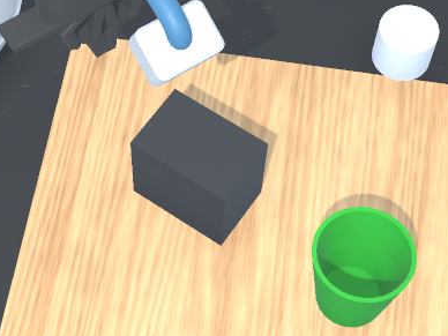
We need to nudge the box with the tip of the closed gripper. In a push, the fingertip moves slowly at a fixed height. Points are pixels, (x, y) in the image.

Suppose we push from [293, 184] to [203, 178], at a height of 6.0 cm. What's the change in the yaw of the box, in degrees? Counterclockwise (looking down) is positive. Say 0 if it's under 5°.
-23
